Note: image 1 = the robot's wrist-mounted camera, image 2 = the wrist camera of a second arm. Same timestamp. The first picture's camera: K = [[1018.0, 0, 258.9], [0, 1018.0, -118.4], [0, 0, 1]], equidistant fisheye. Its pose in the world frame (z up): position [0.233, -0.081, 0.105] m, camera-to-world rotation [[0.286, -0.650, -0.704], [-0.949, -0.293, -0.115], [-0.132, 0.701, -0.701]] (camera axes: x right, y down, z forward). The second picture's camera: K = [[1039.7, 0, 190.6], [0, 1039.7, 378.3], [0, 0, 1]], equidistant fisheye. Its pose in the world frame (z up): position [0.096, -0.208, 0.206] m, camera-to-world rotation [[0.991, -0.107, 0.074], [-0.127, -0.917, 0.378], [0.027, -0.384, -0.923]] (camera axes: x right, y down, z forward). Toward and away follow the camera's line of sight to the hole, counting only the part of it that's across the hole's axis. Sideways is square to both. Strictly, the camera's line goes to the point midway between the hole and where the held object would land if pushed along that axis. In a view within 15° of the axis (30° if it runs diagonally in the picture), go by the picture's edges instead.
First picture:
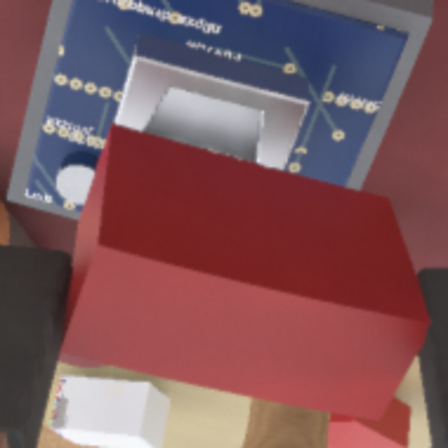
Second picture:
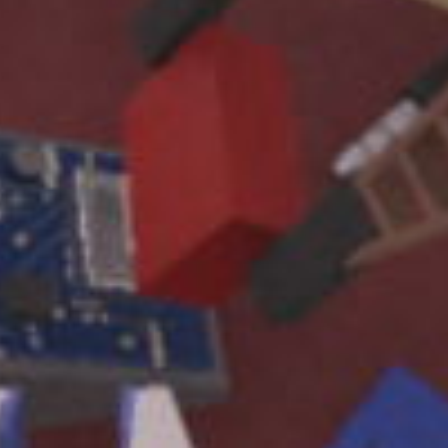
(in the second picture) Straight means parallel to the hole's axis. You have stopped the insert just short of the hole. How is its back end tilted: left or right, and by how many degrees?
Right, 6°
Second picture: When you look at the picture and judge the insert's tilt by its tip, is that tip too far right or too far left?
The tip is too far left.
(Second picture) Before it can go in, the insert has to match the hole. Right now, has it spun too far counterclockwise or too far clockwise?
clockwise
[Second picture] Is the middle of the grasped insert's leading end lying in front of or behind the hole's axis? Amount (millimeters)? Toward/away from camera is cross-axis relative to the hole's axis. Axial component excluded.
In front, 4.5 mm
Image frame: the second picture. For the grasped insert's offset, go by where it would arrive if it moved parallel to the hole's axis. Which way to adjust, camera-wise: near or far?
Far.
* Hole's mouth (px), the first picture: (205, 132)
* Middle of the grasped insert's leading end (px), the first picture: (232, 186)
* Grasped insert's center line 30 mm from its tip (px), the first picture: (245, 316)
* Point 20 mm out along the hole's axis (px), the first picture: (198, 213)
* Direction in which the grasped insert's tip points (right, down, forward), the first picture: [-0.07, -0.25, 0.97]
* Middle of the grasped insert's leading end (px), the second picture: (146, 222)
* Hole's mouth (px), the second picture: (126, 229)
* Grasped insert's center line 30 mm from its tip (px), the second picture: (241, 141)
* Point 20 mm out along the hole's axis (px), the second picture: (173, 174)
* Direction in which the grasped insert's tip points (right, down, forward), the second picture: [-0.56, 0.35, 0.75]
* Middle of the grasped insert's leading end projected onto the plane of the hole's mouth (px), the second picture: (123, 248)
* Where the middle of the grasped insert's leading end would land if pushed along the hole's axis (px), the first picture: (233, 147)
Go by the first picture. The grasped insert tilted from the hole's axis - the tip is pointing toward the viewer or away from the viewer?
Away
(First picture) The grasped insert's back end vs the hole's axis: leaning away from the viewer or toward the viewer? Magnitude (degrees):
Toward, 5°
